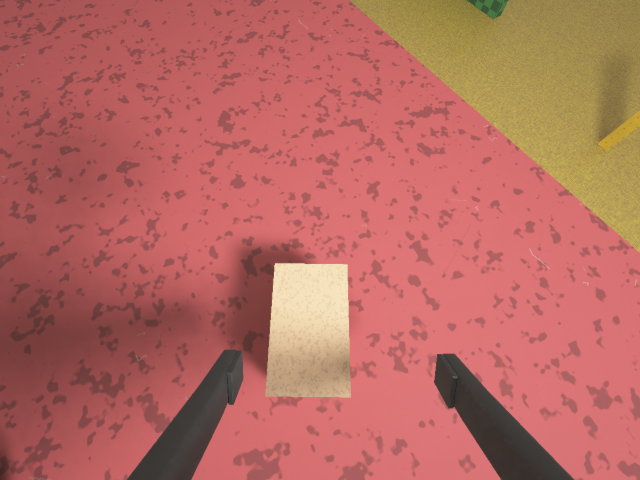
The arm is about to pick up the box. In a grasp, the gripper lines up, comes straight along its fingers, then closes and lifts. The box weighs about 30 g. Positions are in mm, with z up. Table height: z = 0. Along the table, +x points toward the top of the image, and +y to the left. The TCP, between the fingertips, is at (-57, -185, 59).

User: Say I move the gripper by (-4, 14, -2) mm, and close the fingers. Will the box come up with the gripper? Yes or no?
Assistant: No
